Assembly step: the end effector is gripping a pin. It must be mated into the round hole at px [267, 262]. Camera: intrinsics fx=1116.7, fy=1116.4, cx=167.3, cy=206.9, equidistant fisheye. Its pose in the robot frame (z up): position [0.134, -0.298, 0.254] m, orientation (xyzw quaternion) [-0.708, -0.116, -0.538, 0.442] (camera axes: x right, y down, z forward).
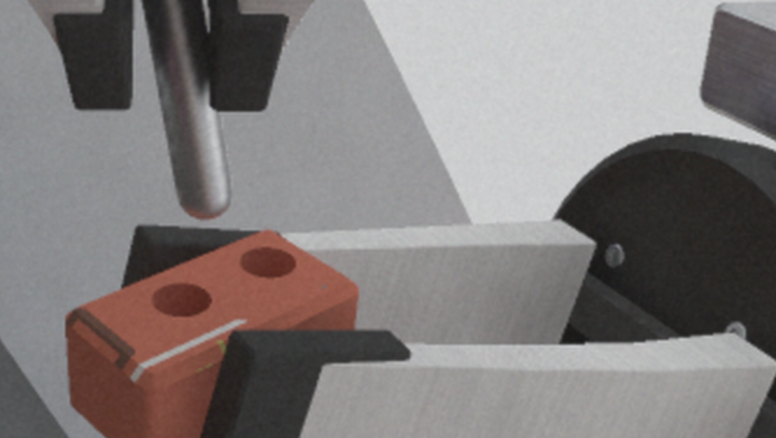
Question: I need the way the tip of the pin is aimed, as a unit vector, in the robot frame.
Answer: [0.90, -0.29, -0.32]

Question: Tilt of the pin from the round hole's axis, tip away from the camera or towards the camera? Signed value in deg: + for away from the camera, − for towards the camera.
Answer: -6

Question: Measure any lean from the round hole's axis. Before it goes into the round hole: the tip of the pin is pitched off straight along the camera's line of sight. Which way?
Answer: Toward the lens

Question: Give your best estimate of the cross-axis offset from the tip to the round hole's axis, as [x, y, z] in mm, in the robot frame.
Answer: [7.2, 10.1, 11.0]

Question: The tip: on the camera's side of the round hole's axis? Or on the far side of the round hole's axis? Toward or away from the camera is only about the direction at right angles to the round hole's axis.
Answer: camera's side

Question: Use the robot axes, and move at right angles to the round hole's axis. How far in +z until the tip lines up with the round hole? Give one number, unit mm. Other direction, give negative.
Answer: 11

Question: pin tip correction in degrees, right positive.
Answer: -10

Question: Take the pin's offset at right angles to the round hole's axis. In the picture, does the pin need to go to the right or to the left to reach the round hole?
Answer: It needs to go to the right.

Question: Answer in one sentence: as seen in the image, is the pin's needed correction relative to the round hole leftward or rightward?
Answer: Its needed correction is rightward.

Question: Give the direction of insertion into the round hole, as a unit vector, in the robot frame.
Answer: [0.88, -0.13, -0.45]

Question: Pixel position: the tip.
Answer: (209, 217)

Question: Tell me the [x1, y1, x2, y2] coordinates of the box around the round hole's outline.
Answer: [239, 247, 296, 278]

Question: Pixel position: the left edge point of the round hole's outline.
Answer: (239, 261)

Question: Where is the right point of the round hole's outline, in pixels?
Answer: (296, 263)

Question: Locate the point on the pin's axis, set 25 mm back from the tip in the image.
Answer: (176, 24)

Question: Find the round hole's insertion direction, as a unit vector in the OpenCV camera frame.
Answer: [0.00, 0.87, 0.50]

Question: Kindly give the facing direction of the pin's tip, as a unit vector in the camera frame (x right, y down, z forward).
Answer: [0.17, 0.91, 0.39]

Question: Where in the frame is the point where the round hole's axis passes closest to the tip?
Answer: (273, 165)

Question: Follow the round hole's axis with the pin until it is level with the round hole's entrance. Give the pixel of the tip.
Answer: (206, 318)
